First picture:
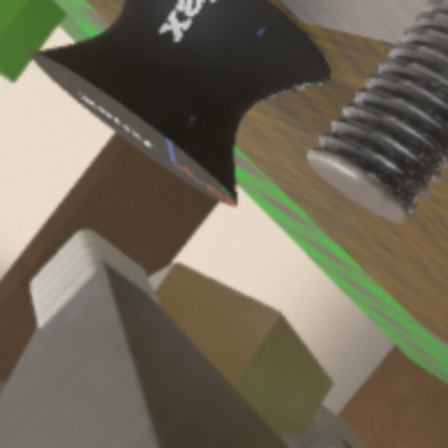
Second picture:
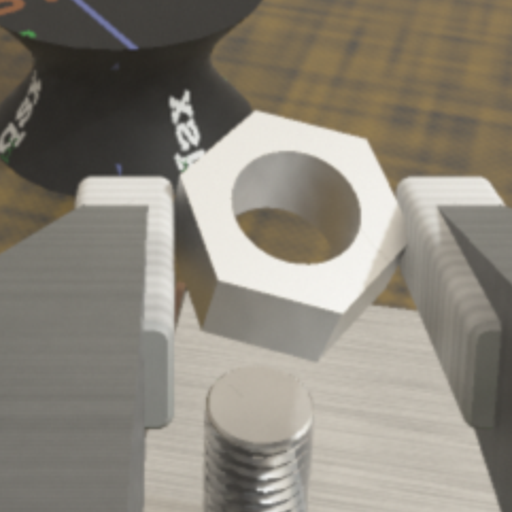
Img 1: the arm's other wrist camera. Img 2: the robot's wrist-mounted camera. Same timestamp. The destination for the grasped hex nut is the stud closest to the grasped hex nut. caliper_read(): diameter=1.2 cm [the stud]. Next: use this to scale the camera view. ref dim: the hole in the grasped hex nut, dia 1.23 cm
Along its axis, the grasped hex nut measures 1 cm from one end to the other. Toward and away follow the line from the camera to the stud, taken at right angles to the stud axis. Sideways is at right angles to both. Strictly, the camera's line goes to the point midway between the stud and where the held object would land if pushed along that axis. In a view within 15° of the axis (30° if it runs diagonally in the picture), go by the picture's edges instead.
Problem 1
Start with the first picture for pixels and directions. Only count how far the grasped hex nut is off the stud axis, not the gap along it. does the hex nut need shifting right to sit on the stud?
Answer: yes

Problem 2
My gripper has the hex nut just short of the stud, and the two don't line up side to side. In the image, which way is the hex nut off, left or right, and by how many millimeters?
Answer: Left, 0.8 mm

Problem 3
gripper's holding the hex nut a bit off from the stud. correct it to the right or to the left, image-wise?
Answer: to the right

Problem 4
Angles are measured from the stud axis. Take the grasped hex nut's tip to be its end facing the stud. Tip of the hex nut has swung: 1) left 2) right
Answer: 1

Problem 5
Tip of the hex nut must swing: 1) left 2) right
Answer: 2

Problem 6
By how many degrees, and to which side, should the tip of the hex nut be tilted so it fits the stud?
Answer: 5° to the right

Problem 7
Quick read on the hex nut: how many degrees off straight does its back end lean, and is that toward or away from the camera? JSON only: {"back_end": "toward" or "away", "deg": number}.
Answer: {"back_end": "toward", "deg": 22}

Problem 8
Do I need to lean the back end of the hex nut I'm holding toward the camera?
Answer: No.
